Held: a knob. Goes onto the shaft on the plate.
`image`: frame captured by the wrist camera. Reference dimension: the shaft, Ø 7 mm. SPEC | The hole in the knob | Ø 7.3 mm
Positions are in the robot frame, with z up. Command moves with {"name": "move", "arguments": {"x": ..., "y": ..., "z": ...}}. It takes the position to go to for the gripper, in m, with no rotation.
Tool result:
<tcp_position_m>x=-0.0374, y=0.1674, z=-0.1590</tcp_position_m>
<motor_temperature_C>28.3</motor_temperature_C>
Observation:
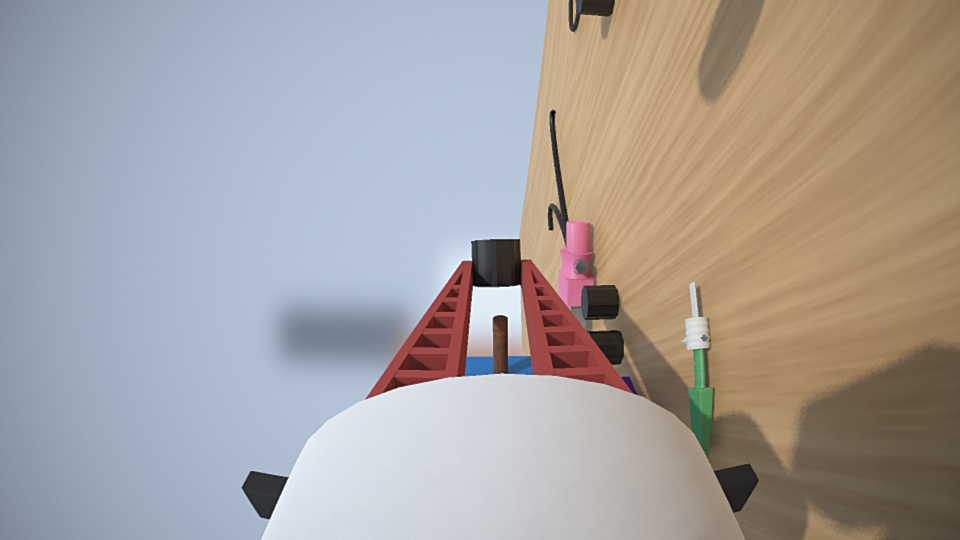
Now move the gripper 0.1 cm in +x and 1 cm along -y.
{"name": "move", "arguments": {"x": -0.0364, "y": 0.1574, "z": -0.1590}}
